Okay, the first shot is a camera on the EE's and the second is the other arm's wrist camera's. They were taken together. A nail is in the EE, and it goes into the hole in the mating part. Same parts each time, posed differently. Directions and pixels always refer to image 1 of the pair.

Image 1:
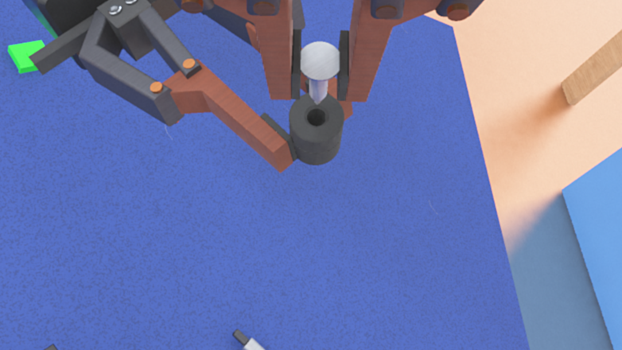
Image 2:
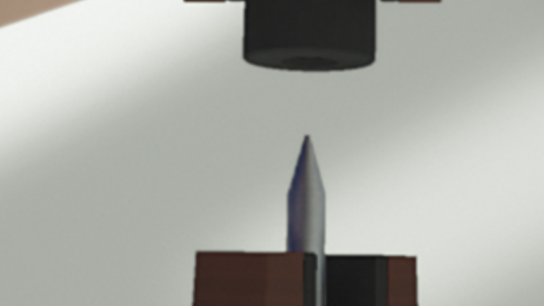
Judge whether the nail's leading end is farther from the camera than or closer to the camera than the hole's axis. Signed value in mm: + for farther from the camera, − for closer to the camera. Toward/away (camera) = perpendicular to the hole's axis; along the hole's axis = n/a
0.0

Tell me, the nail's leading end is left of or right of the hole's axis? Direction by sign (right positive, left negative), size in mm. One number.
0.0
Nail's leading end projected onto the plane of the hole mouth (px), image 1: (316, 116)

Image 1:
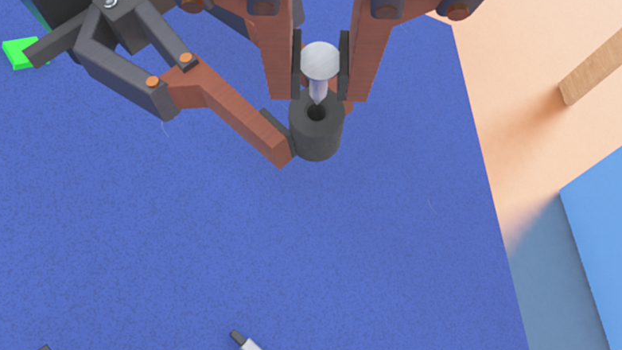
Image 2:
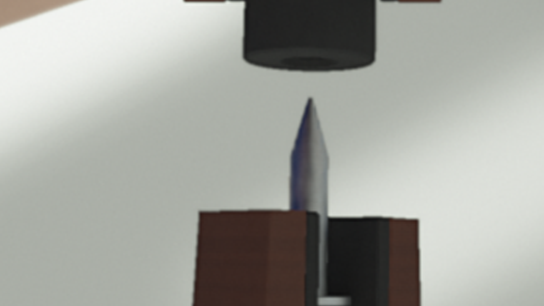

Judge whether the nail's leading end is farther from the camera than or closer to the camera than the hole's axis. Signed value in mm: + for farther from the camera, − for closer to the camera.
0.5
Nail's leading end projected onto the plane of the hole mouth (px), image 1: (316, 109)

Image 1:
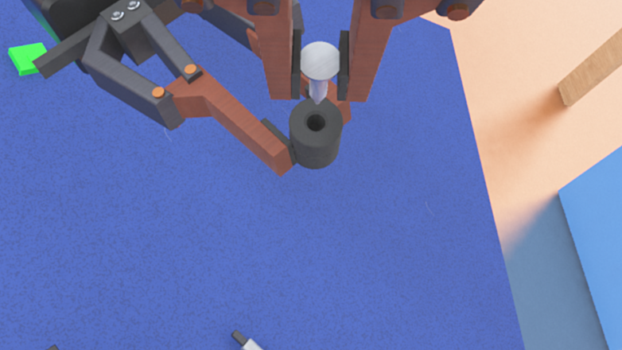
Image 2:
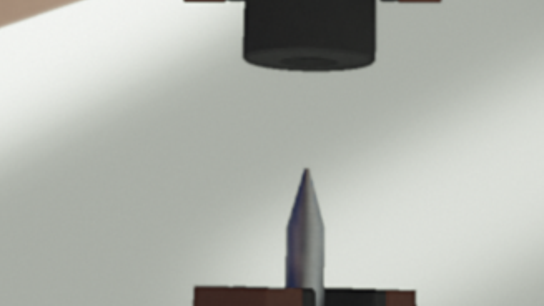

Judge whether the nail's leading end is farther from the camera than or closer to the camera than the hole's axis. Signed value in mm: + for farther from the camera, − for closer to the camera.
0.0

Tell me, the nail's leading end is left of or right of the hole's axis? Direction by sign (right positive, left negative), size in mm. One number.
0.0
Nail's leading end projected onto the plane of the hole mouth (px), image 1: (316, 121)
